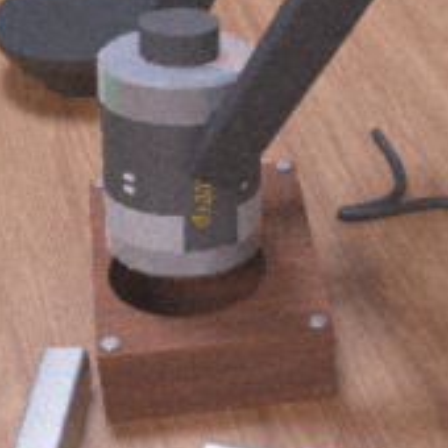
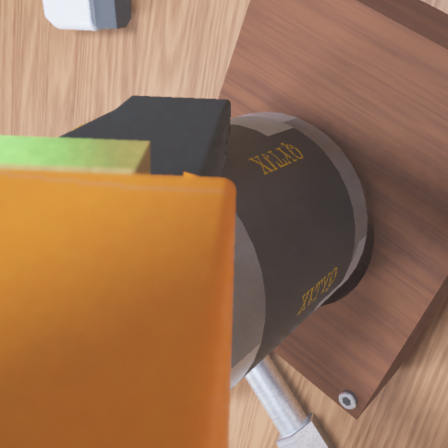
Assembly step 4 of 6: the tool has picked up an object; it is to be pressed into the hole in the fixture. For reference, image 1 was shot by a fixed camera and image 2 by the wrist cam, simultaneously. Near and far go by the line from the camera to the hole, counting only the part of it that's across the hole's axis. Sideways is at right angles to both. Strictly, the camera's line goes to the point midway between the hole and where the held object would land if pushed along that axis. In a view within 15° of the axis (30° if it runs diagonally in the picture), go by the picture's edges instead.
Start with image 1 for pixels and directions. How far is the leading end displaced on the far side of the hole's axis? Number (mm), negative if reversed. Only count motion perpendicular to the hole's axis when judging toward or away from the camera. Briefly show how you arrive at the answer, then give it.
Image 1: leading end at [183, 243], hole at [187, 268]
Image 2: leading end at [275, 209], hole at [284, 216]
Let g be the gap along the axis, d the offset away from image 1's camera, and s the offset to the right in image 1
s ≈ -0.4 mm
In image 1 it looks 9.9 mm out along the axis: 0.81 g + 0.59 d = 9.9
In image 2 it looks 1.3 mm out along the axis: 0.64 g - 0.68 d - 0.37 s = 1.3
Solving: g = 8.0 mm, d = 5.8 mm
So: +5.8
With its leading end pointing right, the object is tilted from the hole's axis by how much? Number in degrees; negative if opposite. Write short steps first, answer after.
Leading end at [183, 243]
50 mm back along its center line: [181, 125]
If it were straight, that would be at [172, 133]
The difference has a component of 9.2 px right
At about 2.69 px/mm, that's 9.2 / 2.69 = 3.4 mm
Its tail end leans asin(3.4 / 50) = 4° that way, so its leading end points left
So: -4
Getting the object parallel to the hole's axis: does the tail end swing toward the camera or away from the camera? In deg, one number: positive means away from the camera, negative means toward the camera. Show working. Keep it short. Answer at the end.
If it were straight, the object would be seen about 55° from end-on
It's seen about 63° from end-on
Its tail end leans 63 - 55 = 8° away from the camera, so its leading end points toward the camera
So: -8
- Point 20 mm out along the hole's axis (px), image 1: [183, 226]
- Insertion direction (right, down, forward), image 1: [0.02, 0.78, 0.63]
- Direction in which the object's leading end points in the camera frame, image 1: [-0.03, 0.86, 0.51]
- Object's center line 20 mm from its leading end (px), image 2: [242, 227]
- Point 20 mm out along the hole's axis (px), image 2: [247, 238]
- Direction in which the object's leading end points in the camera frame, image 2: [0.47, -0.20, 0.86]
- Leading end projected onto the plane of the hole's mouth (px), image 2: [289, 201]
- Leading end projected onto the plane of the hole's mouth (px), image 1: [185, 260]
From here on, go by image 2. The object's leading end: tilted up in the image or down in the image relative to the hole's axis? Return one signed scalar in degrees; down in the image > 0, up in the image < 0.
0
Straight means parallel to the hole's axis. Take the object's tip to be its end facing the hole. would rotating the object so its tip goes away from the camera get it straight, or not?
no
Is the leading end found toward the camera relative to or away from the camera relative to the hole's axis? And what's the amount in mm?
Toward, 4.8 mm
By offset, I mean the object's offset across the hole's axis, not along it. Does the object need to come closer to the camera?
No.
